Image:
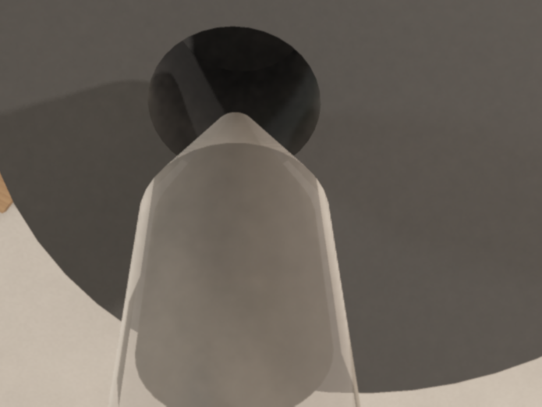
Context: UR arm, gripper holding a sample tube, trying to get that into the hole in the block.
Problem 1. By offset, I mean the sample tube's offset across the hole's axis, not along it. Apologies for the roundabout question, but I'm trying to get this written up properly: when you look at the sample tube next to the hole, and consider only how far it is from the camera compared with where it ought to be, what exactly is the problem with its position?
It's too far from the camera
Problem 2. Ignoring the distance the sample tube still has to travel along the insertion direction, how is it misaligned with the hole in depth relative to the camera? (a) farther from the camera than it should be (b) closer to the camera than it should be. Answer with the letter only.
a
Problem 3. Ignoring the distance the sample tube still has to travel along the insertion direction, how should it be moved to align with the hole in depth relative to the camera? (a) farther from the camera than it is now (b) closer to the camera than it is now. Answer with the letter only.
b
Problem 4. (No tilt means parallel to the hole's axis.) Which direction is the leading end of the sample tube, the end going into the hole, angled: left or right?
left
